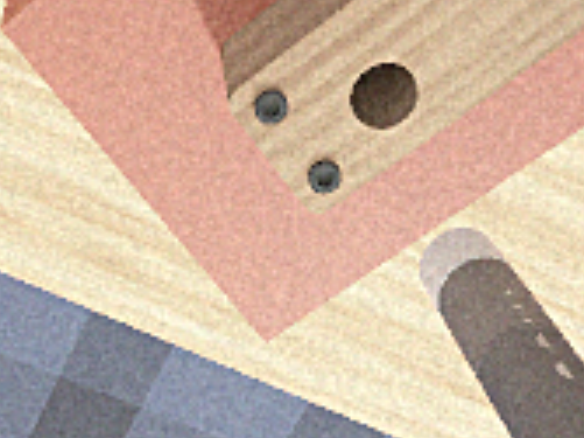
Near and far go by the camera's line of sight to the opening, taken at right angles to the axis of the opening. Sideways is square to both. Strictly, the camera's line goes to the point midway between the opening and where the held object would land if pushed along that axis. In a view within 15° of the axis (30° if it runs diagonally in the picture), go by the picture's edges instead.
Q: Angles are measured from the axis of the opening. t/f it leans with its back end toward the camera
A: true

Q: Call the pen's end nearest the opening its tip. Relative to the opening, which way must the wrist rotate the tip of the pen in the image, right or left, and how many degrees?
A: Right, 4 degrees

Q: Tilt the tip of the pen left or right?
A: Right
